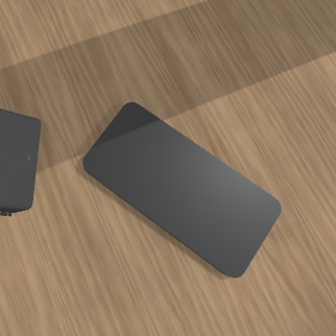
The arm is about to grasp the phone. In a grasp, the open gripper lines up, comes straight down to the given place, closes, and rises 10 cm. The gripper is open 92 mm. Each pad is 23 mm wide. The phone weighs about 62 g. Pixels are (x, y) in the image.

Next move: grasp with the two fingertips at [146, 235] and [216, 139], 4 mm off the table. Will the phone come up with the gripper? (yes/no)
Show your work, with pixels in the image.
Way in: clear.
The fingers overlap it by 4 mm from their tips.
Width at the pads: 66 mm
Once gripped, the pads press on it head-on.
Weight: about 62 g
Center of mass: [178, 185], 2 mm horizontally from the middle of where it's gripped
The pads can hold that.
Answer: yes
